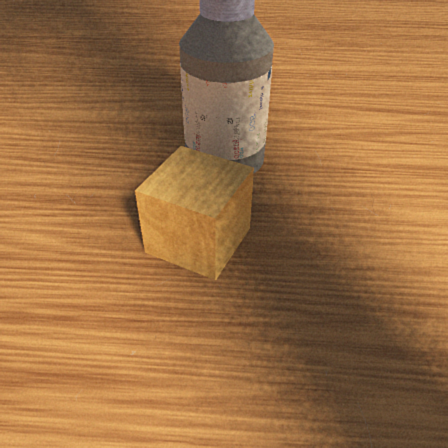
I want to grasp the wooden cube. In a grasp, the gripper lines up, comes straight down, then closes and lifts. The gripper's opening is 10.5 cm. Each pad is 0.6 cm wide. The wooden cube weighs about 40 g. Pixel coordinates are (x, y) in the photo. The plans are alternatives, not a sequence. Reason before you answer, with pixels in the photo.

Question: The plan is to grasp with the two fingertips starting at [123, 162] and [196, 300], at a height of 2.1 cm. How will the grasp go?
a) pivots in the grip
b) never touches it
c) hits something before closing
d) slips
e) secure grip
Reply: Way in: clear.
The fingers overlap it by 1.9 cm from their tips.
They meet a corner or a slope.
That's too steep for friction to hold.
Answer: d

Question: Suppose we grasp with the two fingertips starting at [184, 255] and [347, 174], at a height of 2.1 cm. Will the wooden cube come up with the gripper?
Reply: Way in: clear.
The fingers overlap it by 2.0 cm from their tips.
They meet a corner or a slope.
That's too steep for friction to hold.
Answer: No

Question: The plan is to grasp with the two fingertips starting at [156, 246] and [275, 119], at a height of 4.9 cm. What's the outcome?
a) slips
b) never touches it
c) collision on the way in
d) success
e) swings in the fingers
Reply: Way in: clear.
Between the pads: nothing. They close 0.8 cm short of it.
Answer: b
